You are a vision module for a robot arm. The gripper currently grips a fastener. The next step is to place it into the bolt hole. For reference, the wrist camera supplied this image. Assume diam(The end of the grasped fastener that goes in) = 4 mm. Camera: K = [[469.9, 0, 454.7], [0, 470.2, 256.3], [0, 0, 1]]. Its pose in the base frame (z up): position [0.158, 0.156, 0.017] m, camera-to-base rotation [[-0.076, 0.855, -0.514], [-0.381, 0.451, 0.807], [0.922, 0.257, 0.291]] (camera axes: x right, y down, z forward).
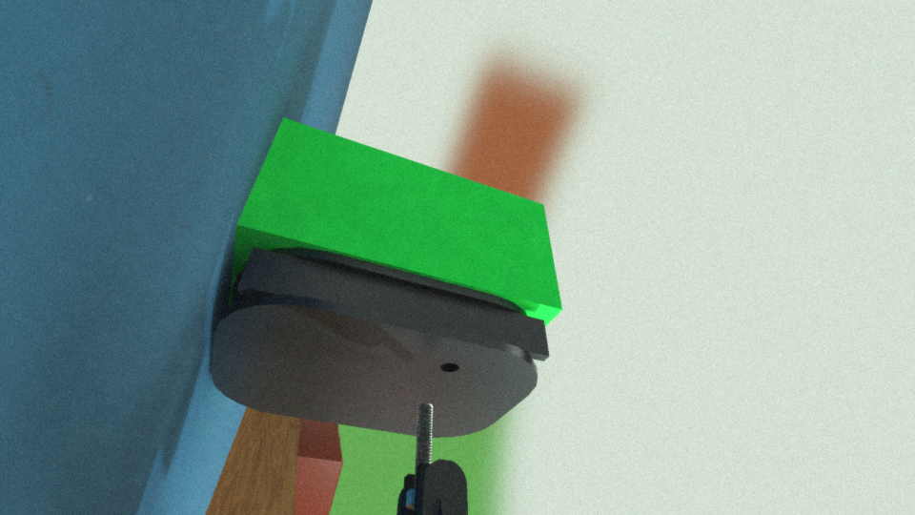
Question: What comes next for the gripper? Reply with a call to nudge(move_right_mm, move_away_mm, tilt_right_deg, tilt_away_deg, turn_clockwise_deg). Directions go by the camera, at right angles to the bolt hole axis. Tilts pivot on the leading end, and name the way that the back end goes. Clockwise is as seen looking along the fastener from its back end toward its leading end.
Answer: nudge(6.0, -4.0, 0, -3, 0)

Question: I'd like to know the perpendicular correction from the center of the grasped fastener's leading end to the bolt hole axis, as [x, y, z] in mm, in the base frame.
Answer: [-1.1, -5.7, 4.2]

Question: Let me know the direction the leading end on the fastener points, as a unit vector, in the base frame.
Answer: [-0.99, 0.15, -0.02]
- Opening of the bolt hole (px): [449, 367]
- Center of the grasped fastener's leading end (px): [425, 405]
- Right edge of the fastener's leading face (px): [433, 405]
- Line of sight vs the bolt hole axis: 62°
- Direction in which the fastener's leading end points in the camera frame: [0.00, -0.78, 0.62]
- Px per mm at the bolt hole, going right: 3.8
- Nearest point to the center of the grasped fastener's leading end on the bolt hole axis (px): [449, 399]
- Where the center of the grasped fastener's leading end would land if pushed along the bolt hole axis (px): [426, 374]
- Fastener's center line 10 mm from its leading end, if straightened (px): [423, 445]
